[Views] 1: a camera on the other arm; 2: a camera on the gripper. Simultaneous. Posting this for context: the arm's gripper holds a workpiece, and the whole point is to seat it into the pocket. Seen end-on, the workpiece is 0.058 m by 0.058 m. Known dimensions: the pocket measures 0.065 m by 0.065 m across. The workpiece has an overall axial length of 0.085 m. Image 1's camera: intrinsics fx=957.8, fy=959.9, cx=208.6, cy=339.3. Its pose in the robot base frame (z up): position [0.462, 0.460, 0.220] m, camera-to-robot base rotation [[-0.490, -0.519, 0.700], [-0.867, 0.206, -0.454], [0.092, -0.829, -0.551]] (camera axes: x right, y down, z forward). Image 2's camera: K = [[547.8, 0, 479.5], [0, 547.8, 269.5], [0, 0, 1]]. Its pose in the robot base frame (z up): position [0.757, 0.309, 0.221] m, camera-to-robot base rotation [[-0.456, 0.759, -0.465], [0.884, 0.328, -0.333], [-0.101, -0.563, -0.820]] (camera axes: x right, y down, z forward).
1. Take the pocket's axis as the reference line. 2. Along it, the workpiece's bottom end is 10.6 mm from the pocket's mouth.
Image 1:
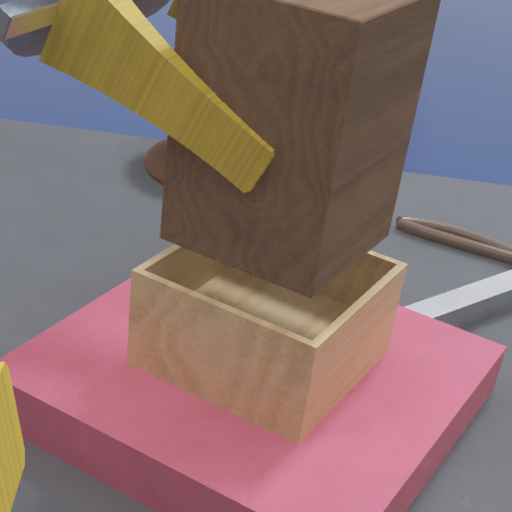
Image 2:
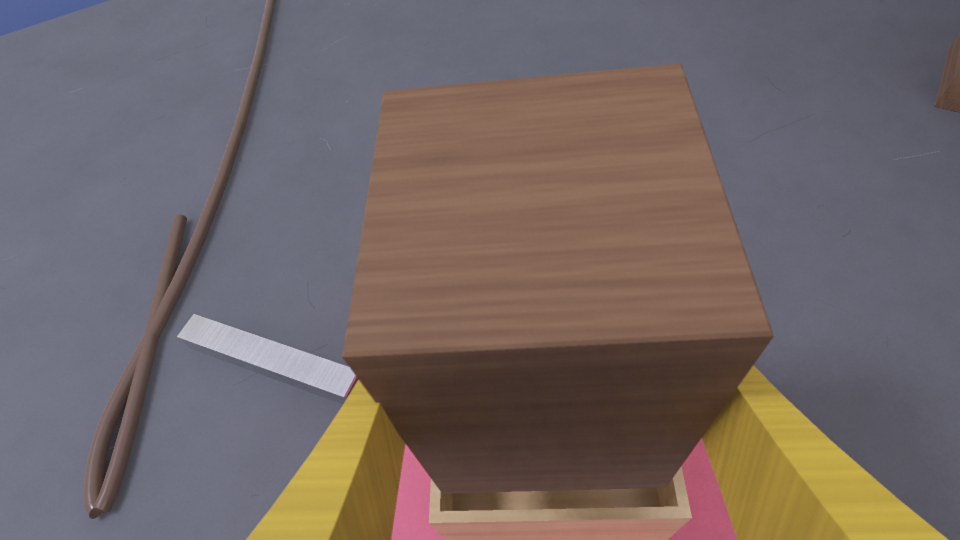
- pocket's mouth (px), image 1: (274, 266)
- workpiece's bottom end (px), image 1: (277, 237)
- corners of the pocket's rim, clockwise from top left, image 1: (143, 269), (243, 207), (397, 264), (312, 340)
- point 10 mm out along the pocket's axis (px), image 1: (278, 241)
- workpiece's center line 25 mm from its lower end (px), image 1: (287, 170)
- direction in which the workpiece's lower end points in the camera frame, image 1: [-0.10, 0.83, 0.54]
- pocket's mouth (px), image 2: (548, 395)
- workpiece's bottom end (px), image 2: (544, 386)
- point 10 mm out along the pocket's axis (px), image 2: (548, 383)
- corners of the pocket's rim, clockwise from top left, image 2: (447, 309), (638, 300), (678, 506), (439, 511)
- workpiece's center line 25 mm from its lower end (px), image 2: (543, 348)
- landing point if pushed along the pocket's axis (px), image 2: (544, 399)
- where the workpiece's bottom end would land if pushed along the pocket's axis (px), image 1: (273, 264)

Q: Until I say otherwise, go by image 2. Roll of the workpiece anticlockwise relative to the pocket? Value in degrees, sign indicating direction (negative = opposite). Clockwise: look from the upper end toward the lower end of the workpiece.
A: 0.0

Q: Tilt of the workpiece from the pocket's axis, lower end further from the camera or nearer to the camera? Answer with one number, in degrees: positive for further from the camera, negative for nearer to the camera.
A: 0.0

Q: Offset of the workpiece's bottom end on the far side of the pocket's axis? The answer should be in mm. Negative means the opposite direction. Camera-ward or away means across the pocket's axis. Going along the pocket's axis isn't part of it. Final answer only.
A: -1.3

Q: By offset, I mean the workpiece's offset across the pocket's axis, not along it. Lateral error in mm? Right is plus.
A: -1.2 mm

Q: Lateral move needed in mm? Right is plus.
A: 1.2 mm

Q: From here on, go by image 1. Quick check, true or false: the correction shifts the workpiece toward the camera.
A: True

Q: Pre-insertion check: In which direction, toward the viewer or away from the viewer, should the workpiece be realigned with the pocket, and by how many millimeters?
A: Toward the viewer, 1.6 mm
